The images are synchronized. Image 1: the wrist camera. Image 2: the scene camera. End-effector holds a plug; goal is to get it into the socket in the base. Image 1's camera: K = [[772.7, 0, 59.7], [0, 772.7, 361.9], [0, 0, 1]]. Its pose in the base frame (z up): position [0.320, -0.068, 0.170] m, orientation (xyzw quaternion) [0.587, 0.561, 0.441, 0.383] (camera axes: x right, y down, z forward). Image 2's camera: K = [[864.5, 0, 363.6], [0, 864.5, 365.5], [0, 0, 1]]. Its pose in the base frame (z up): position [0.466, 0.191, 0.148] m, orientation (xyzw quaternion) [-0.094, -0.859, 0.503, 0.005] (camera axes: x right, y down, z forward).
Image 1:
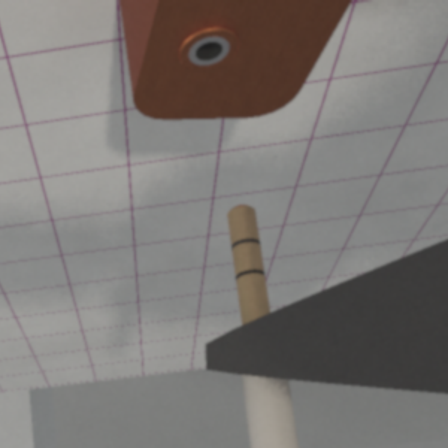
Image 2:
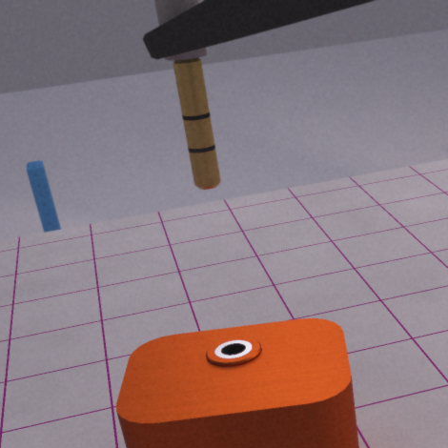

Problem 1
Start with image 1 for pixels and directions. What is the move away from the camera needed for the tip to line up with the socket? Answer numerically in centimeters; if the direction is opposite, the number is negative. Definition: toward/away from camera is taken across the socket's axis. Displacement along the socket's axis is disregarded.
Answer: +0.10
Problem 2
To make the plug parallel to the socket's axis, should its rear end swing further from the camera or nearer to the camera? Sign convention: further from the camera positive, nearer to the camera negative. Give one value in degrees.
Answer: +1
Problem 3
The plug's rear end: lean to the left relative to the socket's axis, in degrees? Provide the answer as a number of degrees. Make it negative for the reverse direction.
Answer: +2
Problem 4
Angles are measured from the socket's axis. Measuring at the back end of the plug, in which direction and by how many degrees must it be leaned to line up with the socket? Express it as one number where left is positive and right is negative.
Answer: -2°
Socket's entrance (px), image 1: (209, 51)
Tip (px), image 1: (240, 209)
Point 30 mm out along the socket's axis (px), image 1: (227, 155)
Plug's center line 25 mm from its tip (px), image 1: (255, 311)
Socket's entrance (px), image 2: (233, 349)
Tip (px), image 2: (208, 186)
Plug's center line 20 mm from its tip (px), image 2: (193, 102)
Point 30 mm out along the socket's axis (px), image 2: (214, 244)
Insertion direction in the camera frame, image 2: [0.09, 0.86, 0.49]
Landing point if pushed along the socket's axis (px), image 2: (237, 349)
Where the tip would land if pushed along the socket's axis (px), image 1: (211, 48)
